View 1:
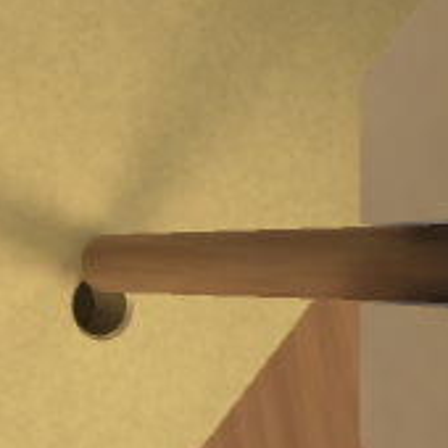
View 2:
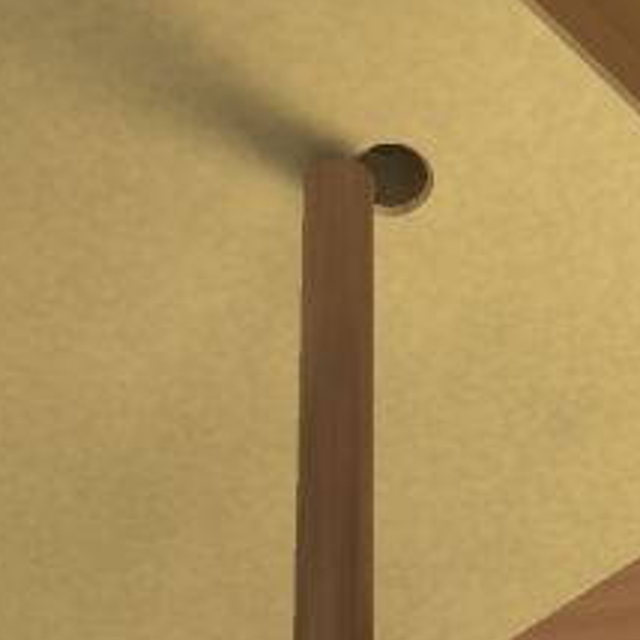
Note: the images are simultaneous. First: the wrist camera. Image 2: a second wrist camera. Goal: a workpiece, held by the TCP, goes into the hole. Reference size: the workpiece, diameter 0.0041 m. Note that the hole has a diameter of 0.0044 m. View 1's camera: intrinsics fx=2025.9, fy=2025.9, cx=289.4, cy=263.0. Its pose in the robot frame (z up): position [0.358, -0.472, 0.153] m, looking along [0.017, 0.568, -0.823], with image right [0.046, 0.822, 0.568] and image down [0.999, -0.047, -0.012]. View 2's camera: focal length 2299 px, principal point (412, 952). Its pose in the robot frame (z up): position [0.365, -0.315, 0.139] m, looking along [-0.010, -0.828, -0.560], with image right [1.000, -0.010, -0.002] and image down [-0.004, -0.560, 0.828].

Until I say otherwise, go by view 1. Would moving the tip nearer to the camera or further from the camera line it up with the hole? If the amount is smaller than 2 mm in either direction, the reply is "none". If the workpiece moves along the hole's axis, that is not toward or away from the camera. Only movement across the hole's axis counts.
none
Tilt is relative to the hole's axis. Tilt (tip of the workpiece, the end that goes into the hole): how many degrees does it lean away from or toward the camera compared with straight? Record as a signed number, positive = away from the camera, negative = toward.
6°
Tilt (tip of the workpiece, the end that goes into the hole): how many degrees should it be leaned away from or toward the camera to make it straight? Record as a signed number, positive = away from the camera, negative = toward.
-6°
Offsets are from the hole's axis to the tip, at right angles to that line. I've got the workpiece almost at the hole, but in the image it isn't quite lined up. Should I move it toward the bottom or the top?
bottom
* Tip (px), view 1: (105, 263)
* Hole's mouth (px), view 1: (102, 304)
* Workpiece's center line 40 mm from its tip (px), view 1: (407, 263)
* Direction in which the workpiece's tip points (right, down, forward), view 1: [-0.49, 0.00, 0.87]
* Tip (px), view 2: (339, 180)
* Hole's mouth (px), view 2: (389, 179)
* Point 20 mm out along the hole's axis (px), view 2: (387, 420)
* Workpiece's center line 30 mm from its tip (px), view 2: (334, 597)
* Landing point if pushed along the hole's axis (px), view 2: (339, 176)
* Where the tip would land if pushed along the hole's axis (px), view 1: (103, 263)
